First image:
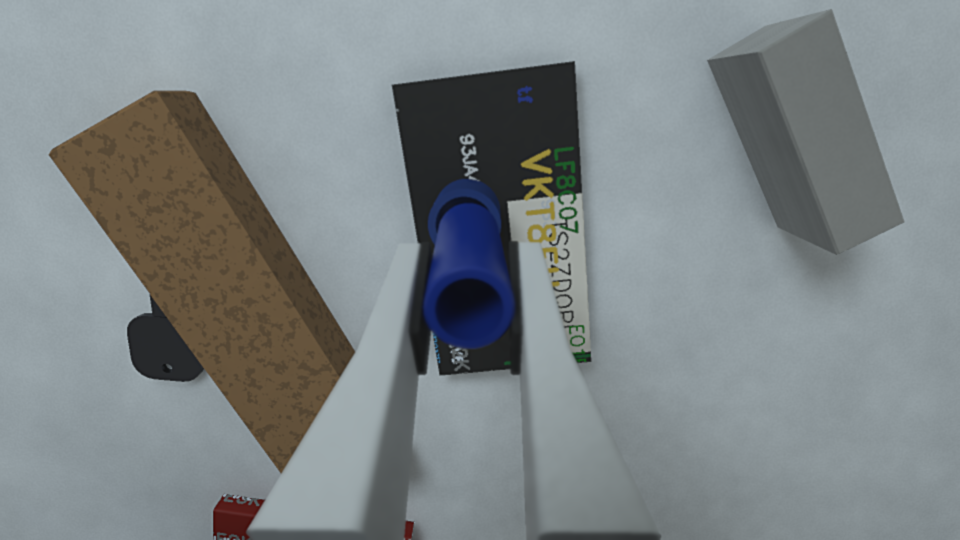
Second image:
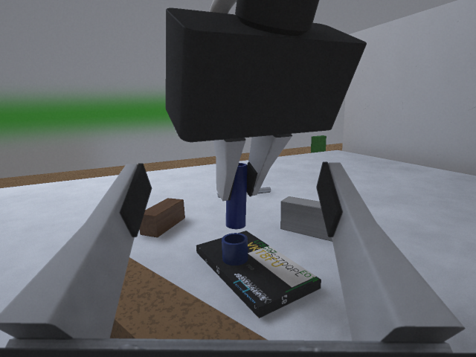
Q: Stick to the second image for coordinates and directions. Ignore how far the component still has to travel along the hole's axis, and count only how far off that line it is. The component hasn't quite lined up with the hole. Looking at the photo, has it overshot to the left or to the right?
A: It has overshot to the right.
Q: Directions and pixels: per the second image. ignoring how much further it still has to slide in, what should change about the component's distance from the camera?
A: make it closer
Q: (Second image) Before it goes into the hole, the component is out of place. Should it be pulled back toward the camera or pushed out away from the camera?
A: Pulled back
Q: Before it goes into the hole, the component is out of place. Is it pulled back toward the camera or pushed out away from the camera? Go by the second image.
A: Pushed out
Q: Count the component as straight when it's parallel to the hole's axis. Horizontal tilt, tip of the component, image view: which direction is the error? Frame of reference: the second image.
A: Left
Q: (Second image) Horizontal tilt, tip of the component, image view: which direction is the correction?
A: Right
